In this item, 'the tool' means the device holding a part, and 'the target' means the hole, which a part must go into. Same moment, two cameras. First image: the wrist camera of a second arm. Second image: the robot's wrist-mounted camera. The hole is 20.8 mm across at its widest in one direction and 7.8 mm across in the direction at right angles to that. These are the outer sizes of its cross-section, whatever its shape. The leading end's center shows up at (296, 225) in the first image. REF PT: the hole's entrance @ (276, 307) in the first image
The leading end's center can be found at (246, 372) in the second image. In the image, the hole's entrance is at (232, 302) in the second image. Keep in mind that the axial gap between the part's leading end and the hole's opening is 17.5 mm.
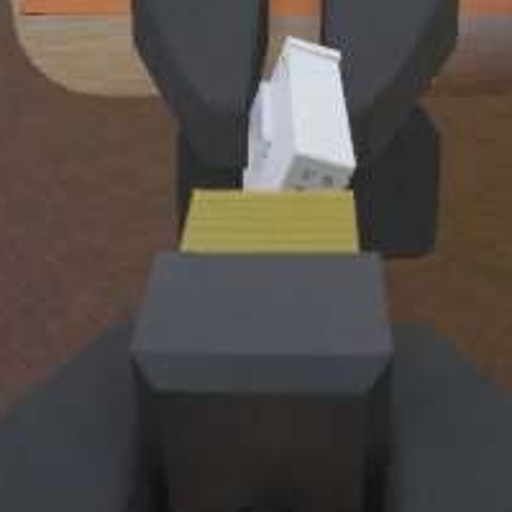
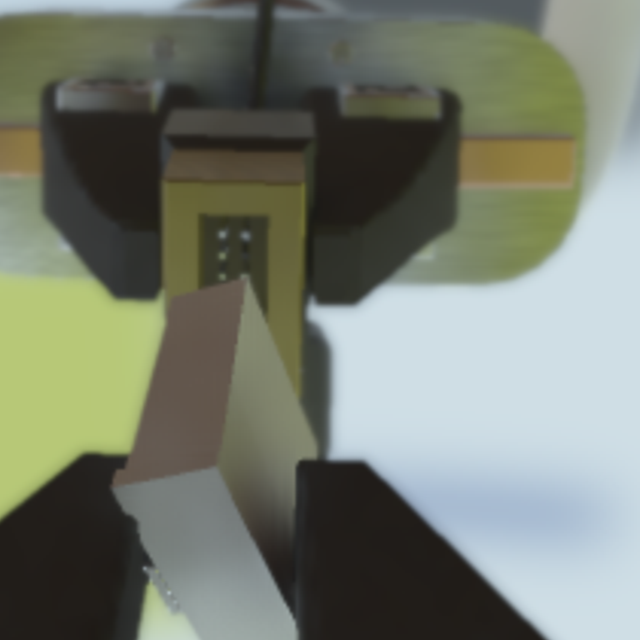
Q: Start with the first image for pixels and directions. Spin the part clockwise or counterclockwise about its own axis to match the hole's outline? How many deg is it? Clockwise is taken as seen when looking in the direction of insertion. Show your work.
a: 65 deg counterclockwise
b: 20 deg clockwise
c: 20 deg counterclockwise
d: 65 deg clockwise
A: Across its leading end, its midline runs from (267, 217) to (325, 232)
Matched to the hole, that would run from (265, 225) to (327, 224)
So it's rolled about 20° counterclockwise
=> b
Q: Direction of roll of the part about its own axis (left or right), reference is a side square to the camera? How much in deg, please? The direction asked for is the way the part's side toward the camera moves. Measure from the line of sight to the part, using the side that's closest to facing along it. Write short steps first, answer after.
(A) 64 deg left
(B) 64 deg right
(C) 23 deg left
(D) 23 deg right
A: Across its leading end, its midline runs from (267, 217) to (325, 232)
Square to the camera, that would run from (265, 227) to (327, 223)
So it's rolled about 23° right
=> D
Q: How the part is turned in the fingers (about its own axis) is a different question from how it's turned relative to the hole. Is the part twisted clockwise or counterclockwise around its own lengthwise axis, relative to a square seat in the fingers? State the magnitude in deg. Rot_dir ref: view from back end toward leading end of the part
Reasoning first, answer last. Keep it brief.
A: Across its leading end, its midline runs from (267, 217) to (325, 232)
Square in the fingers, that would run from (265, 226) to (327, 224)
So it's rolled about 20° counterclockwise
=> Counterclockwise, 20 deg
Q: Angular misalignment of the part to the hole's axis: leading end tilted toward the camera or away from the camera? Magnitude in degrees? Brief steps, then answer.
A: Leading end at (296, 225)
20 mm back along its center line: (290, 137)
If it were straight, that would be at (297, 155)
The difference has a component of 18.2 px toward the camera
At about 6.38 px/mm, that's 18.2 / 6.38 = 2.9 mm
Its back end leans asin(2.9 / 20) = 8° that way, so its leading end points away from the camera
=> Away, 8 deg
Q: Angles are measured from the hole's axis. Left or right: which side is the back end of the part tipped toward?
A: Left
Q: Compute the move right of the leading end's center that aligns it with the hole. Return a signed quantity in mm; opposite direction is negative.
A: -2.0
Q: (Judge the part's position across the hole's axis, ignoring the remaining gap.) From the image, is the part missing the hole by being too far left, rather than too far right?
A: No
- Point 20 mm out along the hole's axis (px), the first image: (280, 215)
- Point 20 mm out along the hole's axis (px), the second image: (224, 383)
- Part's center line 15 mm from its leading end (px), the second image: (233, 470)
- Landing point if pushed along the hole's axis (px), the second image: (250, 303)
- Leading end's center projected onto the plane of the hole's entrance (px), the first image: (295, 307)
